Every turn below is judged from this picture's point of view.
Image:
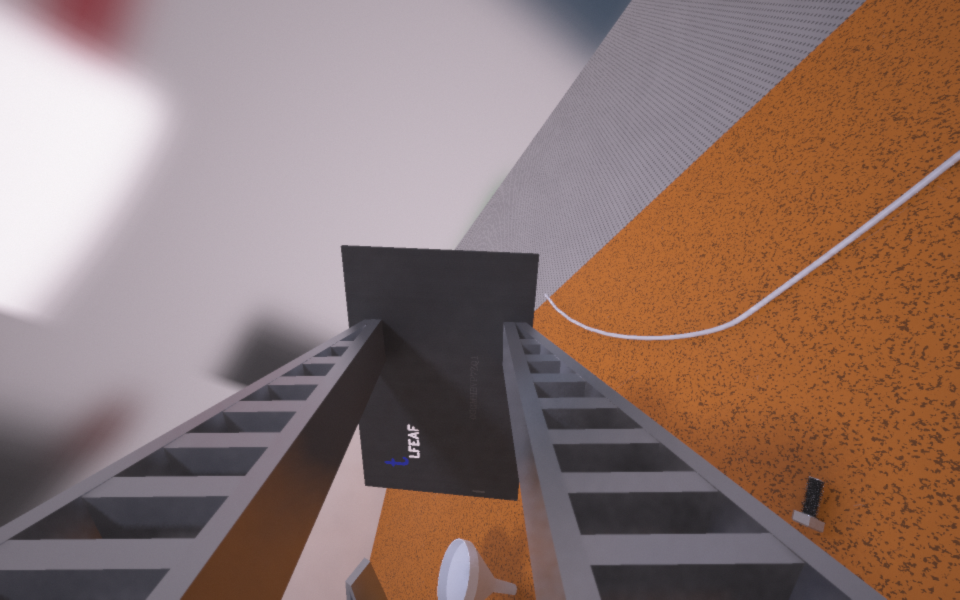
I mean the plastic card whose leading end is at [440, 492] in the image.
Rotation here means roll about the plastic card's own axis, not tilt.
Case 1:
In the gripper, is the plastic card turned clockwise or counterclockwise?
clockwise
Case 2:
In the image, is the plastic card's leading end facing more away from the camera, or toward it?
away
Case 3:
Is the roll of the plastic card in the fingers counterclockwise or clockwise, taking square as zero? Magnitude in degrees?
5° clockwise
